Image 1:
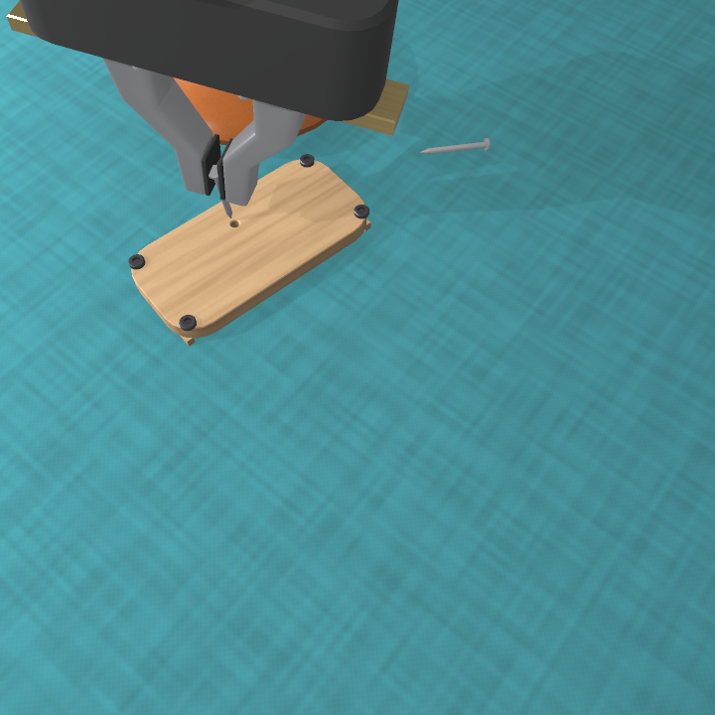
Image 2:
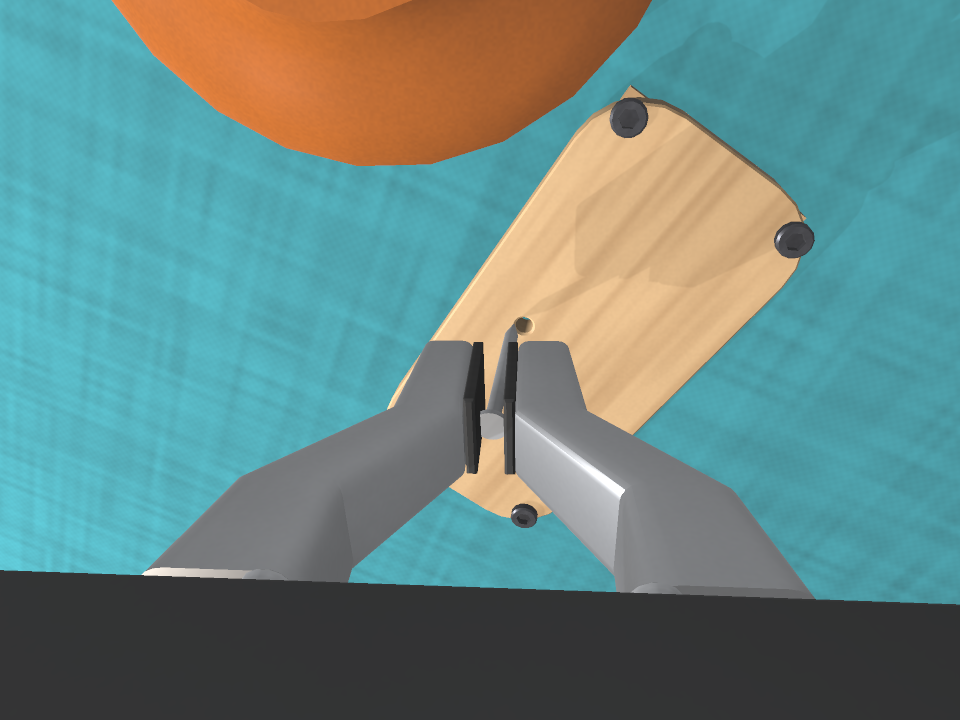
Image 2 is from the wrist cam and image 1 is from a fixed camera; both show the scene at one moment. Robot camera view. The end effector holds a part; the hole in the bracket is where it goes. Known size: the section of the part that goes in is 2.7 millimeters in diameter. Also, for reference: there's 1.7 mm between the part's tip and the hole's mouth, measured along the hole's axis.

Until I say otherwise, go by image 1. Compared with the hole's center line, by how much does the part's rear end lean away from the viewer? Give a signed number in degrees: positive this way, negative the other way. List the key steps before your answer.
Tip at (231, 218)
30 mm back along its center line: (215, 172)
If it were straight, that would be at (219, 165)
The difference has a component of 6.3 px toward the viewer
At about 1.98 px/mm, that's 6.3 / 1.98 = 3.2 mm
Its rear end leans asin(3.2 / 30) = 6° that way, so its tip points away from the viewer
=> -6
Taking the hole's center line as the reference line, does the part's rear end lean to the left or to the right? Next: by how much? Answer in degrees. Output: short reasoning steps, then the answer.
Tip at (231, 218)
30 mm back along its center line: (215, 172)
If it were straight, that would be at (219, 165)
The difference has a component of 5.4 px to the left
At about 2.7 px/mm, that's 5.4 / 2.7 = 2.0 mm
Its rear end leans asin(2.0 / 30) = 4° that way, so its tip points to the right
=> left, 4°
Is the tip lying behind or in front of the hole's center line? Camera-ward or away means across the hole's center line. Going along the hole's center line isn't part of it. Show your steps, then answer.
Image 1: tip at (231, 218), hole at (235, 223)
Image 2: tip at (513, 324), hole at (524, 325)
Let g be the gap along the axis, d the offset away from image 1's camera, and s the offset to the right in image 1
s ≈ -1.1 mm
In image 1 it looks 2.5 mm out along the axis: 0.65 g + 0.76 d = 2.5
In image 2 it looks 0.2 mm out along the axis: 0.45 g - 0.66 d - 0.61 s = 0.2
Solving: g = 1.7 mm, d = 1.9 mm
=> behind
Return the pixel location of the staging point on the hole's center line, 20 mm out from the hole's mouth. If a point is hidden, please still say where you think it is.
(227, 189)
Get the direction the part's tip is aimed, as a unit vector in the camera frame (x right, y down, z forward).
[0.05, 0.38, 0.92]
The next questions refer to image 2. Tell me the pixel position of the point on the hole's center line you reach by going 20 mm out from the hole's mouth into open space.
(512, 374)
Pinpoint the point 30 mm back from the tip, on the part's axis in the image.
(491, 422)
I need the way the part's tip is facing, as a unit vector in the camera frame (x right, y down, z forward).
[0.16, -0.59, 0.79]
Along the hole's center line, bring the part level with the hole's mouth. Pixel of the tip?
(514, 321)
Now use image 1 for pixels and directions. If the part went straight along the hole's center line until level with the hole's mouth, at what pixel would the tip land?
(231, 220)
